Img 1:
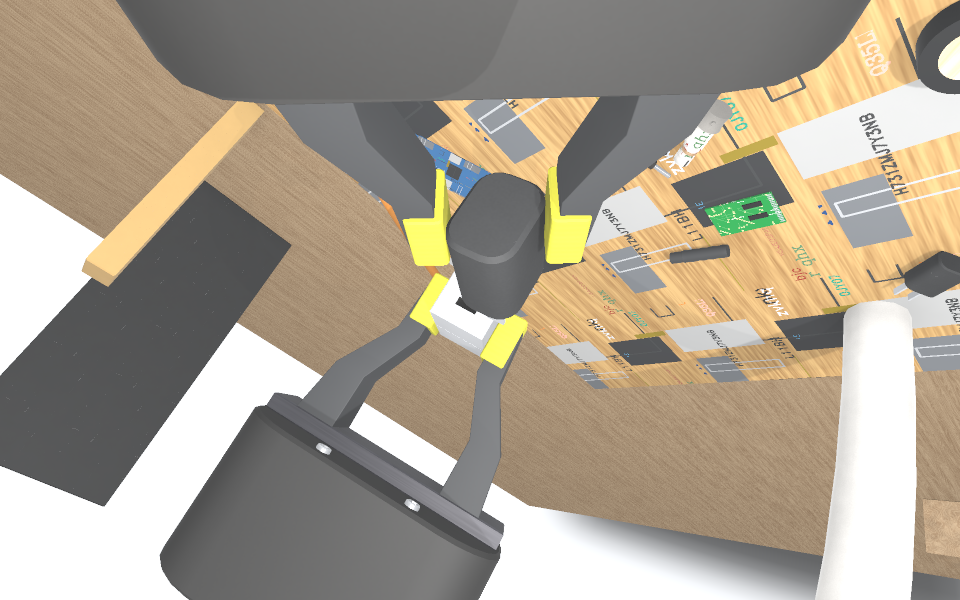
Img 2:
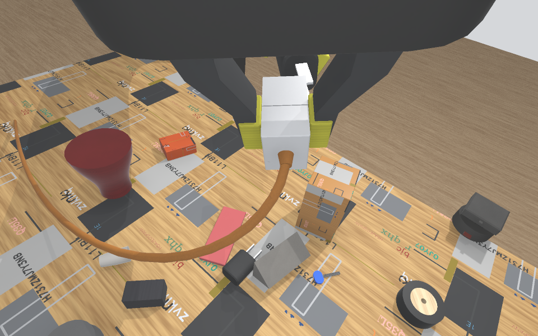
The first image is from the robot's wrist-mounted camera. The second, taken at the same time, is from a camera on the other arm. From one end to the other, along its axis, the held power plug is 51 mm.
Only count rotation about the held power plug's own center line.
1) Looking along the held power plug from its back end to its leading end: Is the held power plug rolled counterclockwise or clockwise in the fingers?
Clockwise
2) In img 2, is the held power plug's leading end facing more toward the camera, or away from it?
Toward
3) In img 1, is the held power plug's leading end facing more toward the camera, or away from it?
Away
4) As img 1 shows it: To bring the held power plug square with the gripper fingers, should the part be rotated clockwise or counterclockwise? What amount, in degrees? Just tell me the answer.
30° counterclockwise
